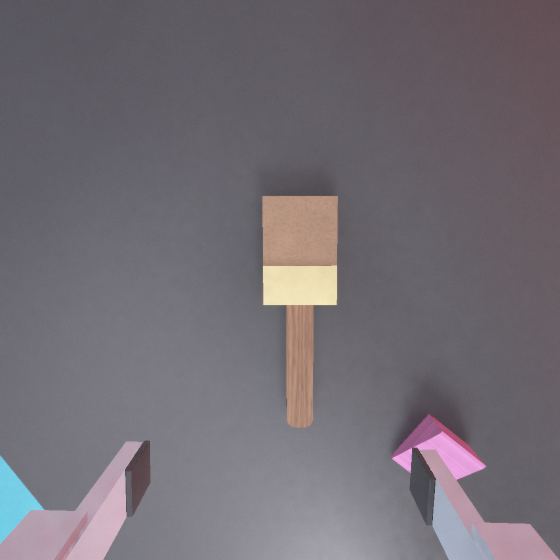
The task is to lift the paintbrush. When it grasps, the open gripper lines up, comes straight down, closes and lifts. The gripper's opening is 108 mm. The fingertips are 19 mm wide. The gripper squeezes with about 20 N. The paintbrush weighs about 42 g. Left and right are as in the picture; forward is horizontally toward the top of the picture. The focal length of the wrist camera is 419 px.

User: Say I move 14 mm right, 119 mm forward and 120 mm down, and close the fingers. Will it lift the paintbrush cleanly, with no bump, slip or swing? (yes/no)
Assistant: yes

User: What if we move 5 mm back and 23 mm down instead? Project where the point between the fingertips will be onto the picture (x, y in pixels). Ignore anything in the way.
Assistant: (280, 446)

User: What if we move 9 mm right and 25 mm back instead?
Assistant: (301, 520)

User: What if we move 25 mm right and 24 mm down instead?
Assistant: (334, 435)

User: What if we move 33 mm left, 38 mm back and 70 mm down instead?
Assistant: (225, 457)

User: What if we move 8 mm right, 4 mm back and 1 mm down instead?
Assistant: (298, 472)

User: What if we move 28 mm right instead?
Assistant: (348, 465)

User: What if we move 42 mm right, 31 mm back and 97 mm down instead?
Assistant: (345, 426)
